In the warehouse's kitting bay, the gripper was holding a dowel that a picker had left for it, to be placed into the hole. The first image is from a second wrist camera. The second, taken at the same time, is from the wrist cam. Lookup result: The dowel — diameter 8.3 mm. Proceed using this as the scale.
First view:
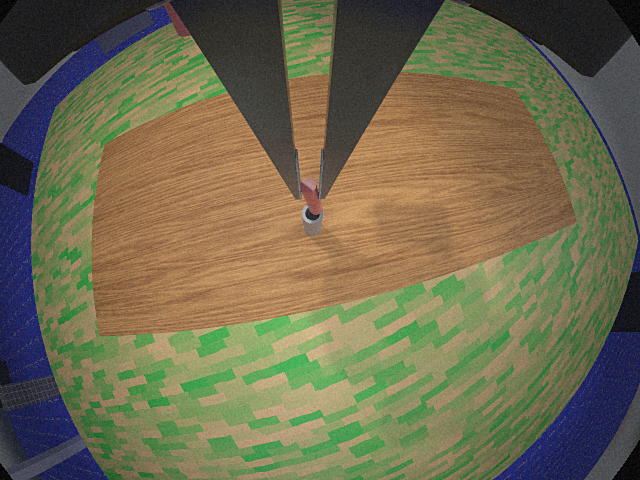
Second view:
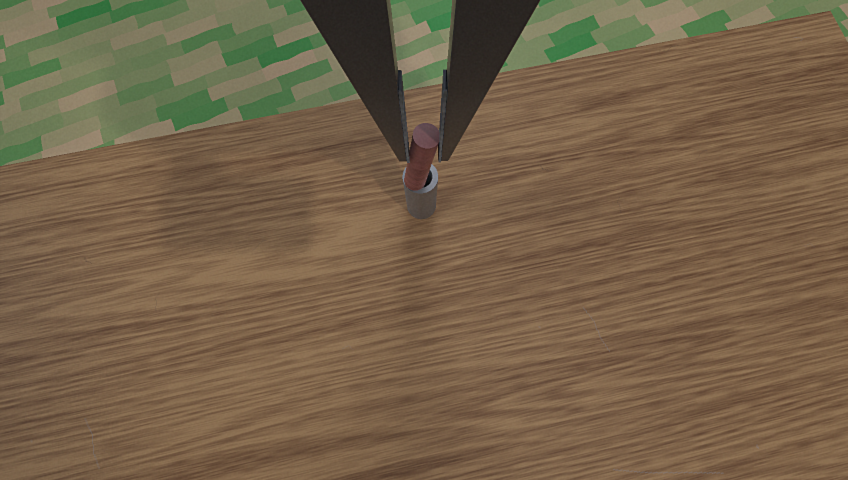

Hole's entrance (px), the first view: (312, 213)
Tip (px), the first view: (315, 208)
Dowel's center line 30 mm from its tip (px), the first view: (309, 190)
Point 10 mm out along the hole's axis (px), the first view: (312, 208)
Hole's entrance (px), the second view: (420, 176)
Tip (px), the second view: (414, 180)
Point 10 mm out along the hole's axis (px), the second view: (419, 166)
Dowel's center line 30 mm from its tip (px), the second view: (424, 144)
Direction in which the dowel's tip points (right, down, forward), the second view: [-0.13, 0.24, 0.96]
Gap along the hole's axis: 2 mm
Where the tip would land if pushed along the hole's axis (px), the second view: (415, 182)
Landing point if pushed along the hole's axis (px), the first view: (315, 209)
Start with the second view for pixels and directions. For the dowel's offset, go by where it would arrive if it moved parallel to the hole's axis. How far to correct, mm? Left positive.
-2 mm
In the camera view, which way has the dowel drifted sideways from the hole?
To the left
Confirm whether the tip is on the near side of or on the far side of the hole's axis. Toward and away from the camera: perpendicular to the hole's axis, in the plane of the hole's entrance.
Near side
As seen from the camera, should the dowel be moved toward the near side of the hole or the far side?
far
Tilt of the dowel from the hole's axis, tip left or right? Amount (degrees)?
Left, 7°
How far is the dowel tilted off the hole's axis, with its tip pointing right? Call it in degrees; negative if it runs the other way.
-7
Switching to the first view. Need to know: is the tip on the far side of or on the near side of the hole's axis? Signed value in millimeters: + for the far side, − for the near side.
+3
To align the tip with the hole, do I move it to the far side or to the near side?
Near side
